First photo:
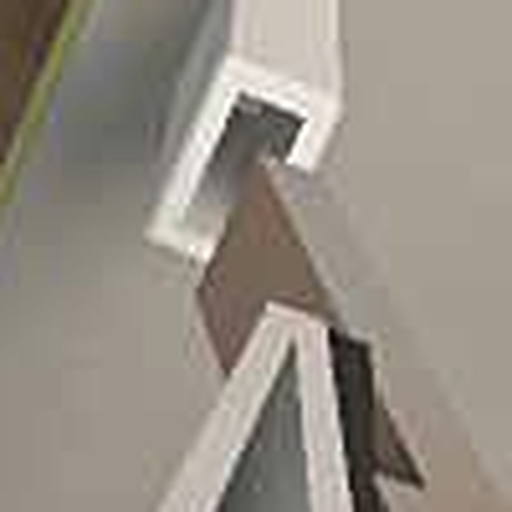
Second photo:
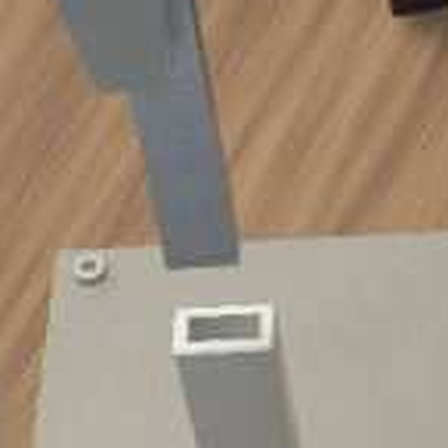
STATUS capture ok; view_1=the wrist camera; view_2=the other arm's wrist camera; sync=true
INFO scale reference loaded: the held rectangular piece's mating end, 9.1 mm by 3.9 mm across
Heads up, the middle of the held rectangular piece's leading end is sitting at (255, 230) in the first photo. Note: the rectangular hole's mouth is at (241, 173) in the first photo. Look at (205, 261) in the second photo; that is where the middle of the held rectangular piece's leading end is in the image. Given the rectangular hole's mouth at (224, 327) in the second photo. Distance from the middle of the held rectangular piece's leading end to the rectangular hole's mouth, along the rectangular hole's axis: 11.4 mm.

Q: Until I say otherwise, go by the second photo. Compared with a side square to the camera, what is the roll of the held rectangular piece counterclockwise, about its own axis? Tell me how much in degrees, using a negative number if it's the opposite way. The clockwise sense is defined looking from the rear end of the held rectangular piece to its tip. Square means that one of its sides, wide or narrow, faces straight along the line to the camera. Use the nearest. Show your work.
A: Across its tip, its midline runs from (173, 264) to (236, 259)
Square to the camera, that would run from (173, 267) to (236, 255)
So it's rolled about 11° clockwise
Final answer: -11

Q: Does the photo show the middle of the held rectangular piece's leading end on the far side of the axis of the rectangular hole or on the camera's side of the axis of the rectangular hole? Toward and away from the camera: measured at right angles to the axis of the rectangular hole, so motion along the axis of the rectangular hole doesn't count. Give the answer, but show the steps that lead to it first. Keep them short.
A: The second photo: tip at (205, 261), rectangular hole at (224, 327)
The first photo: tip at (255, 230), rectangular hole at (241, 173)
Let g be the gap along the axis, d the offset away from the second photo's camera, and s the offset to the right in the second photo
s ≈ -0.6 mm
In the second photo it looks 8.4 mm out along the axis: 0.68 g + 0.74 d = 8.4
In the first photo it looks 1.1 mm across the axis (right is positive): 0.99 d - 0.1 s = 1.1
Solving: g = 11.2 mm, d = 1.1 mm
Final answer: far side

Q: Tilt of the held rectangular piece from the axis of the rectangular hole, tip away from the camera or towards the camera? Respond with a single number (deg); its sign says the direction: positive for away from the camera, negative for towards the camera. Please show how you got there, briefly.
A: Tip at (205, 261)
20 mm back along its center line: (177, 123)
If it were straight, that would be at (179, 144)
The difference has a component of 24.4 px away from the camera
At about 5.84 px/mm, that's 24.4 / 5.84 = 4.2 mm
Its rear end leans asin(4.2 / 20) = 12° that way, so its tip points towards the camera
Final answer: -12
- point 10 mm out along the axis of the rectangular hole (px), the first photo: (236, 228)
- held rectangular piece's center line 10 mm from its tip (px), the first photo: (289, 304)
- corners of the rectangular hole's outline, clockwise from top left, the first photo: (239, 89), (306, 117), (243, 254), (177, 227)
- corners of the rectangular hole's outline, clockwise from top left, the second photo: (187, 316), (261, 312), (260, 338), (185, 342)
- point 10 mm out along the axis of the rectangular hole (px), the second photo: (212, 274)
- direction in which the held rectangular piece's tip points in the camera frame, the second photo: [0.06, 0.76, 0.65]
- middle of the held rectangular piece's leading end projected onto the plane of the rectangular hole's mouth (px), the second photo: (218, 322)
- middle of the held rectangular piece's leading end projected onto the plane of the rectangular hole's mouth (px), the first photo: (260, 167)
